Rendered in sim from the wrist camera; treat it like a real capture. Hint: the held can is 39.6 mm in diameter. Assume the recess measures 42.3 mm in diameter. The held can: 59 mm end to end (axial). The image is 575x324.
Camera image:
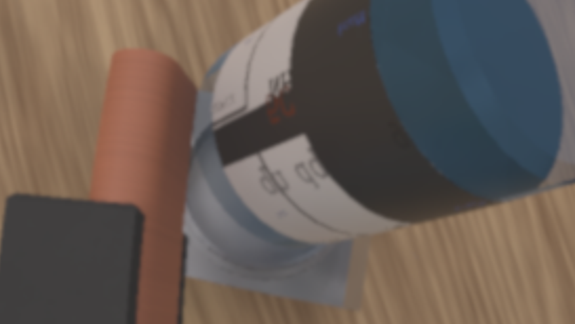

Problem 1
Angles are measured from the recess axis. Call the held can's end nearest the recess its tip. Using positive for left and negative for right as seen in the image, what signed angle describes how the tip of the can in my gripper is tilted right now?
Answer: 32°

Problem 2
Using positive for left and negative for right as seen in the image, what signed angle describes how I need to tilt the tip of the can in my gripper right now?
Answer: -32°

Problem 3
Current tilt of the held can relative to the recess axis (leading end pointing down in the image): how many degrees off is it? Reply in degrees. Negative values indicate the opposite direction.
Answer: 4

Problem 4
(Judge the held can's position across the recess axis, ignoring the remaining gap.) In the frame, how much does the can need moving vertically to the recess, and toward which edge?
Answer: 2.3 mm, toward the top edge

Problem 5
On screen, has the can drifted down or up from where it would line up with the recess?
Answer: Down

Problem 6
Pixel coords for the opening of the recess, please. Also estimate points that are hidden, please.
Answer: (264, 182)

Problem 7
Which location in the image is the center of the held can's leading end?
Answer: (284, 142)

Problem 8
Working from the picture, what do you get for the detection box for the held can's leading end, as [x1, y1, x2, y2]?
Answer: [198, 51, 358, 237]

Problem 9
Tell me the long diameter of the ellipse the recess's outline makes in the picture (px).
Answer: 163

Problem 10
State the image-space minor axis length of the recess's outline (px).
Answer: 158

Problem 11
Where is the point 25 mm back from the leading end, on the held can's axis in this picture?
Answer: (372, 105)

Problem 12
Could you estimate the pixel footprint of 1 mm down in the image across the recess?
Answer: 3.8

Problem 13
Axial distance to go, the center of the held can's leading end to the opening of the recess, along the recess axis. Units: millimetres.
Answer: Unclear when looking along the axis: probably 44 to 62 mm. A look from the side would help.

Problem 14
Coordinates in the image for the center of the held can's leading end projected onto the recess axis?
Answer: (267, 129)

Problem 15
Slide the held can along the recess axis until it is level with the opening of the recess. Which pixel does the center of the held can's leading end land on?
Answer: (276, 191)
